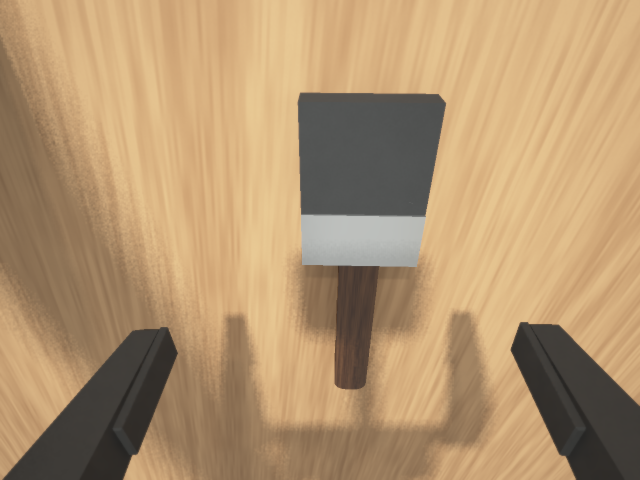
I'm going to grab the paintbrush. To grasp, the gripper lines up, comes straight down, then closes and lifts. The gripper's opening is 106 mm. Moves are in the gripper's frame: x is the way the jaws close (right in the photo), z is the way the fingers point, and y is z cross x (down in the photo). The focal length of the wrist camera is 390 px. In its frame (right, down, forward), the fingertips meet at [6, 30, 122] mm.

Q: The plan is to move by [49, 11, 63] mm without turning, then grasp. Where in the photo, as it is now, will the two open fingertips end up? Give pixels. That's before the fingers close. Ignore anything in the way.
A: [328, 248] and [565, 243]

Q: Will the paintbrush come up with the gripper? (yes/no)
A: no

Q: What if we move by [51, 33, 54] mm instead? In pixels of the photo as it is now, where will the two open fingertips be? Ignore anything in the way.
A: [334, 296] and [564, 292]

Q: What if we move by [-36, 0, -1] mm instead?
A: [64, 342] and [396, 338]
